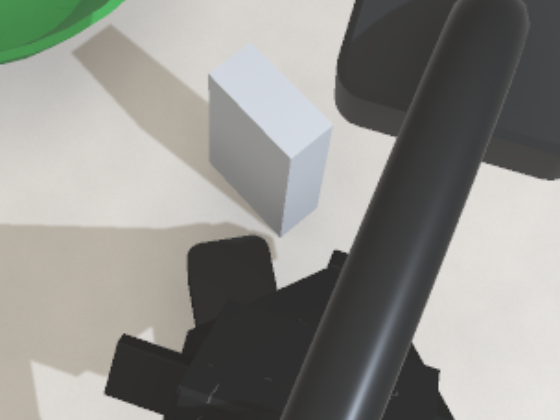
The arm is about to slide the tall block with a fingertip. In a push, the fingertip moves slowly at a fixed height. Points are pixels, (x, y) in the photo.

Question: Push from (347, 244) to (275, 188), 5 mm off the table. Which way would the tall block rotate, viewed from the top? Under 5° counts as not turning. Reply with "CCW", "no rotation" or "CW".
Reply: no rotation
